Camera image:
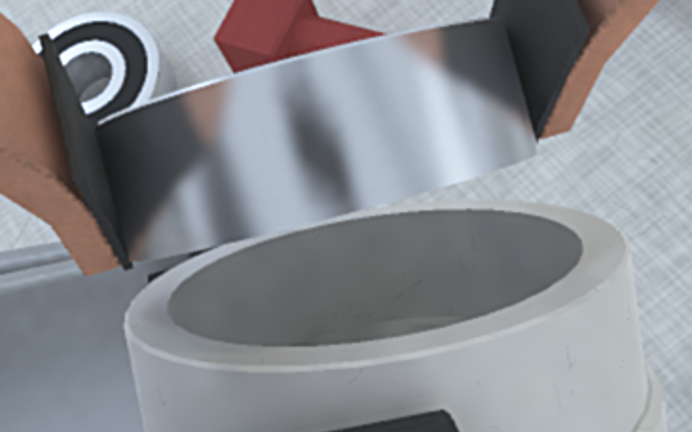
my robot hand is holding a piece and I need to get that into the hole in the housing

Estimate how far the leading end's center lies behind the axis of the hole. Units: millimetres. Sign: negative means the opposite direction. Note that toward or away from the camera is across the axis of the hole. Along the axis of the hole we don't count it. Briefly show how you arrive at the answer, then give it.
Leading end at (333, 204), hole at (372, 266)
Gap along the axis ≈ 7.9 mm
Pushed straight in, it lands at (344, 273)
Its miss has a component of 2.5 px toward the viewer
Scale that way ≈ 2.59 px/mm
Offset = 2.5 / 2.59 = 1.0 mm
Final answer: -1.0
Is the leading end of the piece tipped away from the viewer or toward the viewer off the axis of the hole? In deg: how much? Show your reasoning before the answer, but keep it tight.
If it were straight, the piece would be seen about 77° from end-on
It's seen about 87° from end-on
Its rear end leans 87 - 77 = 10° away from the viewer, so its leading end points toward the viewer
Final answer: 10° toward
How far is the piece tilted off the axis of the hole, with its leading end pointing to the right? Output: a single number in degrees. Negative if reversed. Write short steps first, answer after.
Leading end at (333, 204)
10 mm back along its center line: (310, 117)
If it were straight, that would be at (319, 116)
The difference has a component of 8.9 px to the left
At about 9.12 px/mm, that's 8.9 / 9.12 = 1.0 mm
Its rear end leans asin(1.0 / 10) = 6° that way, so its leading end points to the right
Final answer: 6
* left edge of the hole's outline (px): (169, 299)
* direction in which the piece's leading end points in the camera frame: [0.25, 0.97, -0.04]
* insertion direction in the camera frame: [0.16, 0.98, 0.14]
